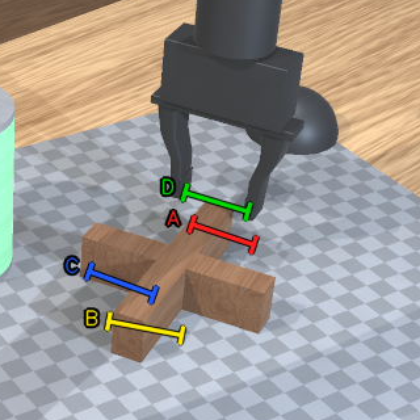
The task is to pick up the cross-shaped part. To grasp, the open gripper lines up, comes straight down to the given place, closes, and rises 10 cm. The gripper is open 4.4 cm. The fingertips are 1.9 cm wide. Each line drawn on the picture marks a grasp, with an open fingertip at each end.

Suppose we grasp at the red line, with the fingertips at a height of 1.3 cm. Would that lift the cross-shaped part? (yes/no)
yes
